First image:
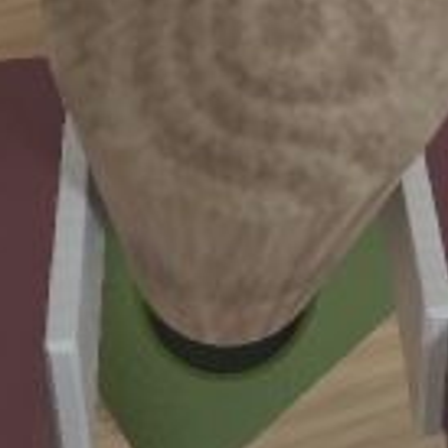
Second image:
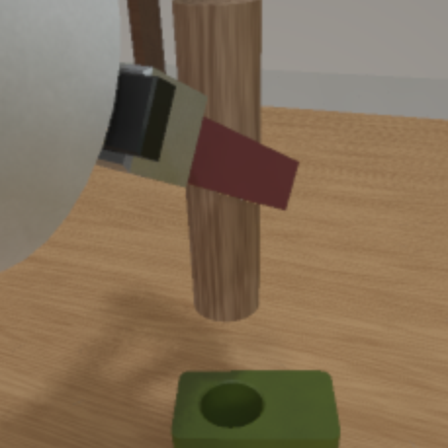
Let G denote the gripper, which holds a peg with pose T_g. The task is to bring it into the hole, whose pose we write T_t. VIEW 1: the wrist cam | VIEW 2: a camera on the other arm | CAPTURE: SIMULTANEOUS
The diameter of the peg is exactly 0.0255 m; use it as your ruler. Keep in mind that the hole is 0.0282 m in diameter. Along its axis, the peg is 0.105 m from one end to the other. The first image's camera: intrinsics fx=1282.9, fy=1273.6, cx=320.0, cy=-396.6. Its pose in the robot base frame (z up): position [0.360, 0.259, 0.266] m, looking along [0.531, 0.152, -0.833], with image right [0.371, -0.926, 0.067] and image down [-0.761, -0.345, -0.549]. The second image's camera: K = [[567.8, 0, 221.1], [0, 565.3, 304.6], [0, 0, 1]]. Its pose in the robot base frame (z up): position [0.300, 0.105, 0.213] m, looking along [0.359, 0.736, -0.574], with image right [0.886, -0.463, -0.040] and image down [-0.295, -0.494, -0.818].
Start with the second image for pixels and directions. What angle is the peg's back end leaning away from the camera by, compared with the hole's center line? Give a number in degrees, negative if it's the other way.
0
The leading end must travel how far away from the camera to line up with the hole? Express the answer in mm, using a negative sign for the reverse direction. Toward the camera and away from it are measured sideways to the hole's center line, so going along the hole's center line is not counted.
0.4
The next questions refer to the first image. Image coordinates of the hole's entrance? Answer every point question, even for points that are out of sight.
(226, 273)
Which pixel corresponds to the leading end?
(229, 230)
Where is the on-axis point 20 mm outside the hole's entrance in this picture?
(227, 259)
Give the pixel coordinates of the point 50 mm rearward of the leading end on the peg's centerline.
(239, 157)
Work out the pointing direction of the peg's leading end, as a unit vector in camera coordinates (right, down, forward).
[-0.08, 0.55, 0.83]
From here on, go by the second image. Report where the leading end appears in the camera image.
(226, 302)
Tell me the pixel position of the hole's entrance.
(231, 402)
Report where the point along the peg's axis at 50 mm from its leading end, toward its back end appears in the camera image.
(222, 182)
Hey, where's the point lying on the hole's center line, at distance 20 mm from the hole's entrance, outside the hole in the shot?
(230, 369)
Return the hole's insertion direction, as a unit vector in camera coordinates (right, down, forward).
[0.04, 0.82, 0.57]
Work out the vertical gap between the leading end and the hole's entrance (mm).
55.1 mm
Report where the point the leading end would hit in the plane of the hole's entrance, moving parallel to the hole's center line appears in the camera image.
(231, 403)
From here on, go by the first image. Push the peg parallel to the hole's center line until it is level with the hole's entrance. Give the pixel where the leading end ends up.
(227, 277)
